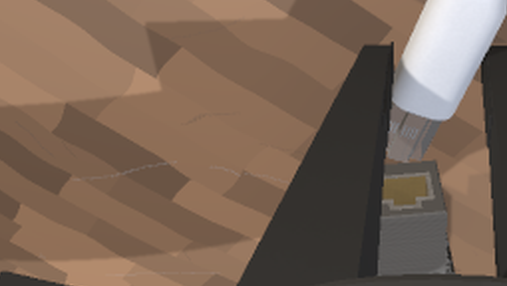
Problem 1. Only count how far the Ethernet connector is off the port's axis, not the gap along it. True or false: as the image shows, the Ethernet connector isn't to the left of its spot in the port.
False

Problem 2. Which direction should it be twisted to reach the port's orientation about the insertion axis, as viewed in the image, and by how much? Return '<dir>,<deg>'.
counterclockwise,8.3

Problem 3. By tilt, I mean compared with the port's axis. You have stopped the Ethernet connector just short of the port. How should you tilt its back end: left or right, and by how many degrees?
Left, 21.6°

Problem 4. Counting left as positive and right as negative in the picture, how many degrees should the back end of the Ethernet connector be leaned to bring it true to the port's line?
21.6°

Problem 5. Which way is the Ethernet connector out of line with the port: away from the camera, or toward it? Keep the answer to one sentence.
It is out of line away from the camera.
